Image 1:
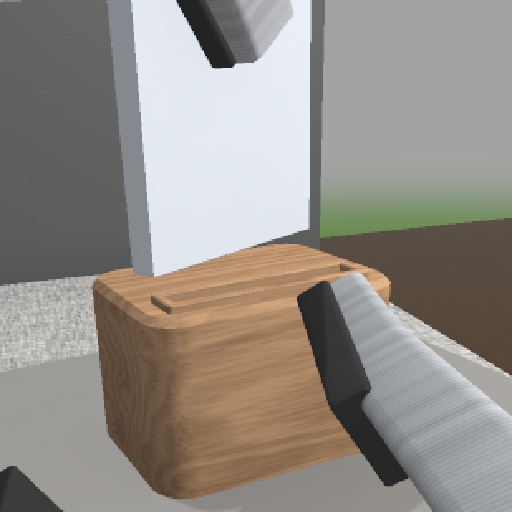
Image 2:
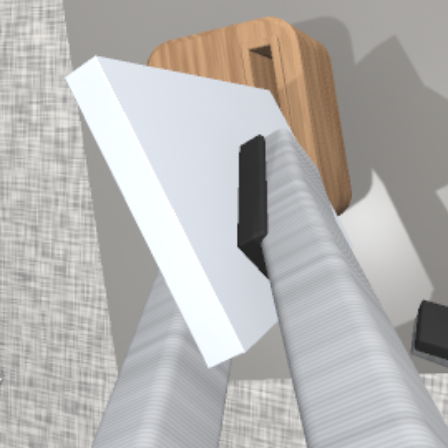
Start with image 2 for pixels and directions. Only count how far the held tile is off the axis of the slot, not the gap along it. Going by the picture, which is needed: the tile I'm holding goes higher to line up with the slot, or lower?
higher
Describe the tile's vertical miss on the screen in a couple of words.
Too far down
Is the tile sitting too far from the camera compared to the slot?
No
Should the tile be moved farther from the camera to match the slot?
Yes
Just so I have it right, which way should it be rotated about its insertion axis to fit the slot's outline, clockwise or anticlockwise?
Clockwise
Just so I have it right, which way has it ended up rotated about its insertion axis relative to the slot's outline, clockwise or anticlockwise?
Anticlockwise
